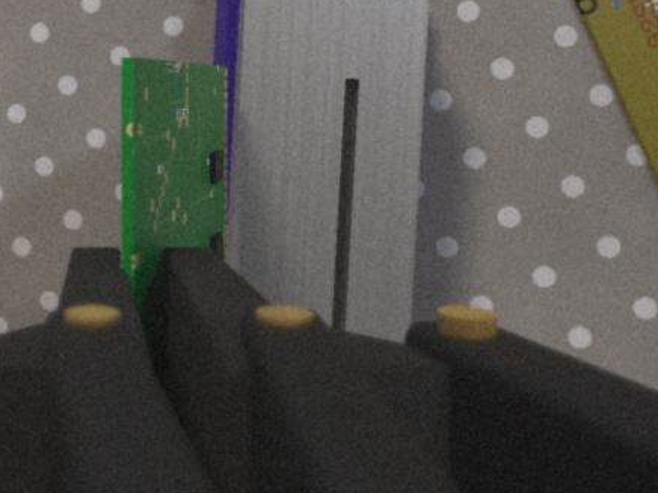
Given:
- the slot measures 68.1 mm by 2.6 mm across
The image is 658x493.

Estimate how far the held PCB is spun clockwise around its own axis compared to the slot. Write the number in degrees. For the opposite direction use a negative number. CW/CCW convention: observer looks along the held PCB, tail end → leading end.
-3
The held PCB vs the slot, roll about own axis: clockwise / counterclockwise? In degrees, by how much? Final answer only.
Counterclockwise, 3°
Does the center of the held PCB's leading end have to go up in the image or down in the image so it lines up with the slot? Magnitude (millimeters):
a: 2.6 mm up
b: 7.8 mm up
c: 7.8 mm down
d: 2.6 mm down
d
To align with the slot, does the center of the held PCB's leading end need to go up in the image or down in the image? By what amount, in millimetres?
Down, 2.6 mm
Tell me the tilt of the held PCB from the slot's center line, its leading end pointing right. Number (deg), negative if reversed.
13
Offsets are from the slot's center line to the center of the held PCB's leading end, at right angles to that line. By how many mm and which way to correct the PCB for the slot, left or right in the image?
22.2 mm right
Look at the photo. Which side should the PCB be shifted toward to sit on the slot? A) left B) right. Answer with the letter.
B
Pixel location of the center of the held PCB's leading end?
(223, 250)
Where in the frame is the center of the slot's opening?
(342, 260)
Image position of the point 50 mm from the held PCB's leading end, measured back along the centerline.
(153, 316)
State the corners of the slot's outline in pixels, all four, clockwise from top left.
(345, 80), (359, 81), (339, 440), (325, 439)
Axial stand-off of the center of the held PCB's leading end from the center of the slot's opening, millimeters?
Unclear from nearly end-on: about 0 to 16 mm. A look from the side would settle it.
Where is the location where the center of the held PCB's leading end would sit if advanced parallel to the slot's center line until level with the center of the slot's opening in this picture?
(221, 243)
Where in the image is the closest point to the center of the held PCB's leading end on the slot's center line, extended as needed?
(349, 268)
